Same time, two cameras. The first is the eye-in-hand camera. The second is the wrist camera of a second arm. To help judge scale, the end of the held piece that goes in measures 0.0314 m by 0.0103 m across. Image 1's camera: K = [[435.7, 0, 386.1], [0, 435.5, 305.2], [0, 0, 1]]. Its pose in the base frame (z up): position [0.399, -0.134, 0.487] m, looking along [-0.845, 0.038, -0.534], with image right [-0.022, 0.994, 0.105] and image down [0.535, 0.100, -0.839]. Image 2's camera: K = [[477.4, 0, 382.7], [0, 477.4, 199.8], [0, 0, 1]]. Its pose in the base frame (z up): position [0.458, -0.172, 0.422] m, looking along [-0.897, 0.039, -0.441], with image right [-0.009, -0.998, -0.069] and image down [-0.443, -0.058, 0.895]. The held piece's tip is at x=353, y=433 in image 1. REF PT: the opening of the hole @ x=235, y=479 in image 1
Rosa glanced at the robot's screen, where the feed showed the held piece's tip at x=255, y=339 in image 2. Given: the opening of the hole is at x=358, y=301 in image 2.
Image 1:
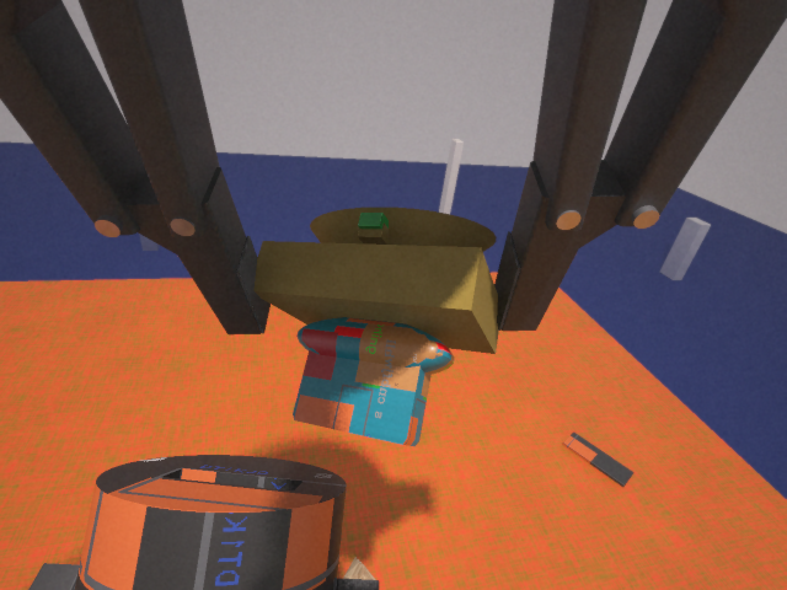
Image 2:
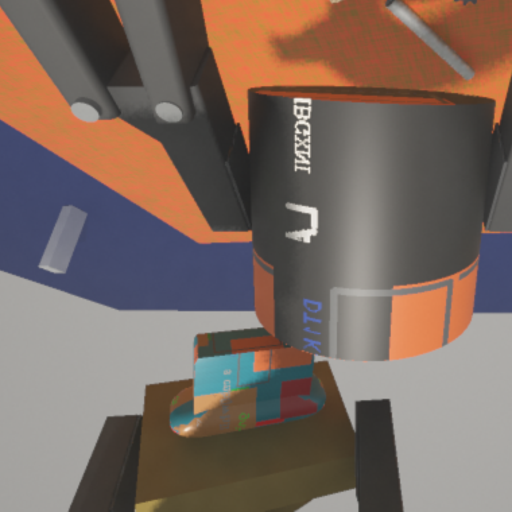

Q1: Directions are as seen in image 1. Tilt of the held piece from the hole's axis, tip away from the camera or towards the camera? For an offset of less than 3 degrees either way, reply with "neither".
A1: towards
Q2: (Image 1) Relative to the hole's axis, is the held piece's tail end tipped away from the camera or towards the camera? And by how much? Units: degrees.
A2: away, 5 degrees
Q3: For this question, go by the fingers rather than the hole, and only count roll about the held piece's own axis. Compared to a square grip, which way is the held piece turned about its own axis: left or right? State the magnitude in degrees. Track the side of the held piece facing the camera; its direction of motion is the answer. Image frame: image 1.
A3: left, 20 degrees
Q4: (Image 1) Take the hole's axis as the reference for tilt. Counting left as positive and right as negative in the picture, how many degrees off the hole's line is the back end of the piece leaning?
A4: -7°
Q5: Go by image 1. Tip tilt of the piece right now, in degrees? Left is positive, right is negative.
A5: +7°
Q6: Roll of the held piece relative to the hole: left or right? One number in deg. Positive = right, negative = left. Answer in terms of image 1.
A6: -20
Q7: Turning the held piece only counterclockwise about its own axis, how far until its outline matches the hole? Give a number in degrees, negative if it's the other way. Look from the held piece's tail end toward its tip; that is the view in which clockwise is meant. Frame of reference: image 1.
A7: 20
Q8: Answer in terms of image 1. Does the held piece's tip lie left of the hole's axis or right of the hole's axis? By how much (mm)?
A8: right, 27.6 mm
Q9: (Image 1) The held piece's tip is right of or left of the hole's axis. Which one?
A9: right
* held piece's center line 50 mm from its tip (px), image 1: x=393, y=253
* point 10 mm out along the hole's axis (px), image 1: x=241, y=437
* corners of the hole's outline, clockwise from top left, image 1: x=160, y=476, x=182, y=468, x=303, y=481, x=293, y=491
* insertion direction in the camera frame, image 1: [-0.09, 0.98, -0.17]
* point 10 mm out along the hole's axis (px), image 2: x=357, y=334
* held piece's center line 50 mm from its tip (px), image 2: x=246, y=468
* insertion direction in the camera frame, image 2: [0.05, -0.96, -0.28]
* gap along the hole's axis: 13.4 mm
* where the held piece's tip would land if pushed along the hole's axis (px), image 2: x=254, y=295
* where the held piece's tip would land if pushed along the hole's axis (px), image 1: x=348, y=489
